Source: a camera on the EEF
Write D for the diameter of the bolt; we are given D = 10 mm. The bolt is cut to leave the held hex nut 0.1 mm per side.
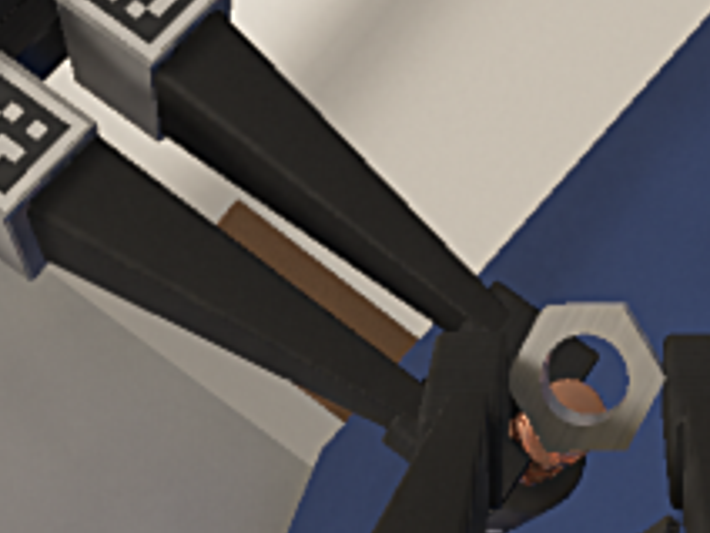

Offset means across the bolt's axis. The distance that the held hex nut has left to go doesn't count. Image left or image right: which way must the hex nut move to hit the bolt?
Image right
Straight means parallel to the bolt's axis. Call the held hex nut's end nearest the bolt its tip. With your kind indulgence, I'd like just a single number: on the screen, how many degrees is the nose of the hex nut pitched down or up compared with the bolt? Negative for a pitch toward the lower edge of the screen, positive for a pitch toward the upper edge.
+18°
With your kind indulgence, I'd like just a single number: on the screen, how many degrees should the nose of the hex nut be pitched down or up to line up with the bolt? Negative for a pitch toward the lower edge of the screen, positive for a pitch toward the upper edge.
-18°
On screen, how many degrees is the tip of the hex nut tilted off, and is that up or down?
18°, up
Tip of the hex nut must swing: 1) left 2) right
1
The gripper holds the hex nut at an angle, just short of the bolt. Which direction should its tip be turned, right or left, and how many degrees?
Left, 18 degrees
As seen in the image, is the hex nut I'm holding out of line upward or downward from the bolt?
upward
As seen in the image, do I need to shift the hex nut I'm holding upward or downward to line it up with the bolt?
downward
